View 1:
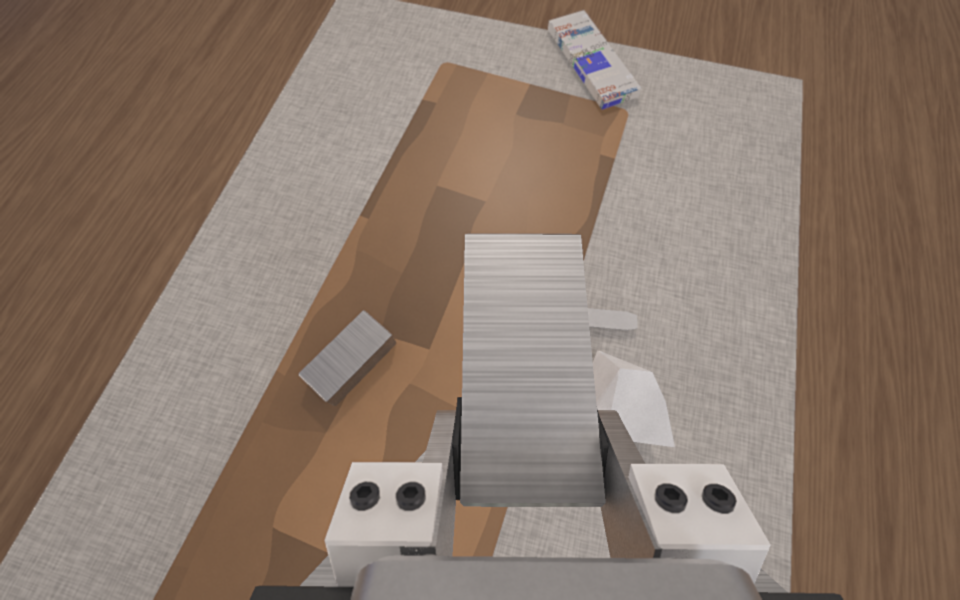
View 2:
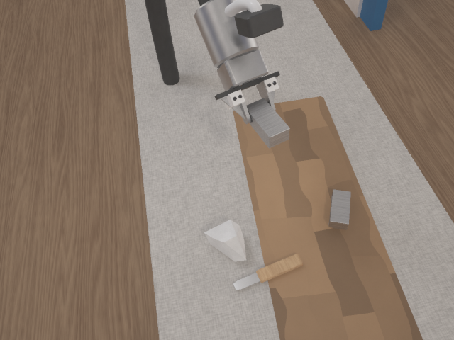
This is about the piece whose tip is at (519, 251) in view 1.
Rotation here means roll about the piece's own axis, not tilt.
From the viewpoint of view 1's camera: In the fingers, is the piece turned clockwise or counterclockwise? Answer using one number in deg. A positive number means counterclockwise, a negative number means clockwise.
-2
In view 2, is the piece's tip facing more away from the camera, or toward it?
Toward
